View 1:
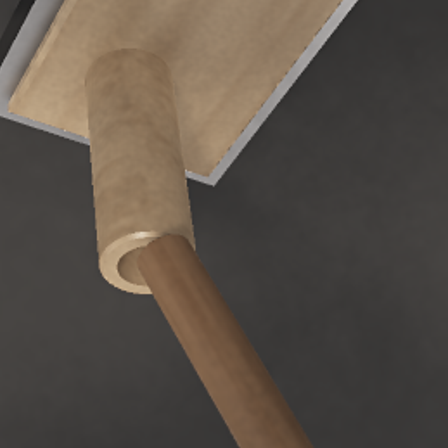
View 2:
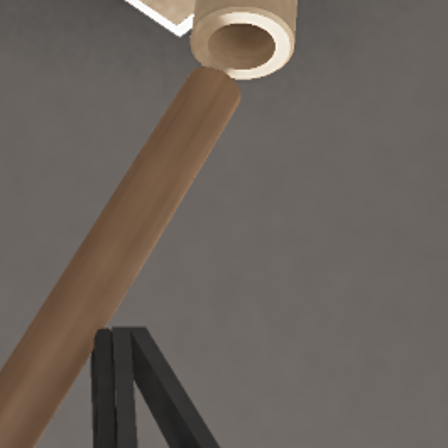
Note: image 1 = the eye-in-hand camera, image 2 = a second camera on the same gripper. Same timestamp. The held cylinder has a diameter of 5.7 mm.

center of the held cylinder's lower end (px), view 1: (162, 253)
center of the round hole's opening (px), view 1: (148, 266)
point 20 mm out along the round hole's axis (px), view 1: (166, 433)
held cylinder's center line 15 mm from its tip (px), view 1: (229, 366)
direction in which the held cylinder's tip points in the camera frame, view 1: [-0.48, -0.76, 0.44]
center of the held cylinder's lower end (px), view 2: (215, 87)
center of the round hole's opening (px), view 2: (241, 46)
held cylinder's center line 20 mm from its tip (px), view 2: (125, 233)
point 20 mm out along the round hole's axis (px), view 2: (224, 216)
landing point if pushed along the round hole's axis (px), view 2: (216, 72)
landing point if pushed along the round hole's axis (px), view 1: (160, 238)
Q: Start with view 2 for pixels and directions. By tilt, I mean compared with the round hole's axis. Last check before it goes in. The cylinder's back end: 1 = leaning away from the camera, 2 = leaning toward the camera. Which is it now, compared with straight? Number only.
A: 2
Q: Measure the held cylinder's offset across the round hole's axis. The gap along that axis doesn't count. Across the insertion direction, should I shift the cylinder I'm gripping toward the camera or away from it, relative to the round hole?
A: I should shift it toward the camera.
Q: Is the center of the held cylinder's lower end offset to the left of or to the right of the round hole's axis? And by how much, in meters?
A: left, 0.002 m
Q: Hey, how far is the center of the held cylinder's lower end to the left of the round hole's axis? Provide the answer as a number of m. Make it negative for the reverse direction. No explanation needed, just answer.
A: 0.002
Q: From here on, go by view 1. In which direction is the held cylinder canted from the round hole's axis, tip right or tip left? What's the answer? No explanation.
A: left
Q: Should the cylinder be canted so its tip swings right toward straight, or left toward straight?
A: Right
